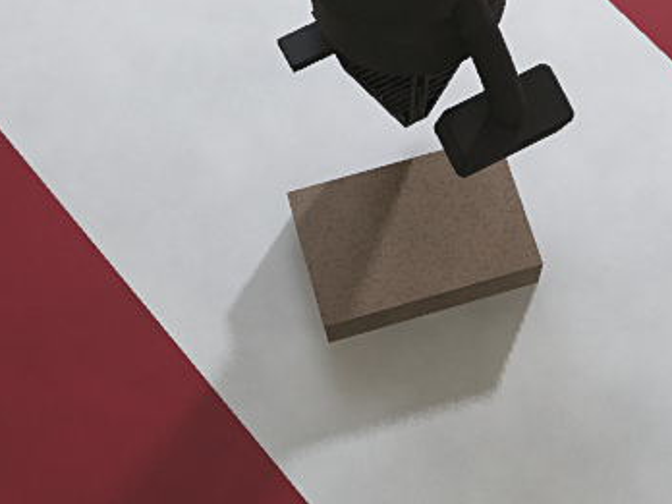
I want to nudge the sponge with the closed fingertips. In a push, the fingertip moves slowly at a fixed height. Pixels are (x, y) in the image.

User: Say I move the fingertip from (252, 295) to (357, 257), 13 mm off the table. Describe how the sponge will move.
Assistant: It slides along with almost no turn.
